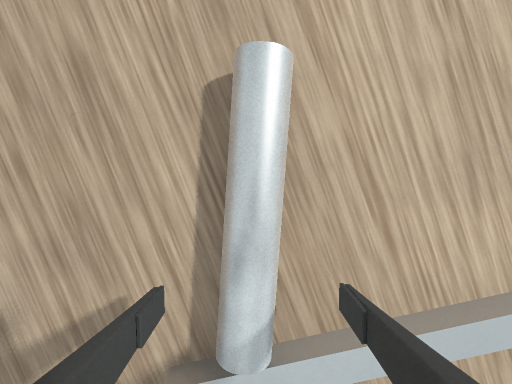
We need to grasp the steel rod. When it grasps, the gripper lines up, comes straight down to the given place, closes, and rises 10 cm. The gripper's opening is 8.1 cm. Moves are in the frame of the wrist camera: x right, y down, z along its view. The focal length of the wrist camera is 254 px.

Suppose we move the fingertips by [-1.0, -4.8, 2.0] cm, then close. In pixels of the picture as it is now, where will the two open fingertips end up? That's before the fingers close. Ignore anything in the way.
[159, 194] and [308, 192]

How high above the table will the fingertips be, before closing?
1.2 cm

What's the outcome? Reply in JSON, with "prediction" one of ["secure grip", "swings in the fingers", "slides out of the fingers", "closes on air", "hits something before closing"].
{"prediction": "secure grip"}
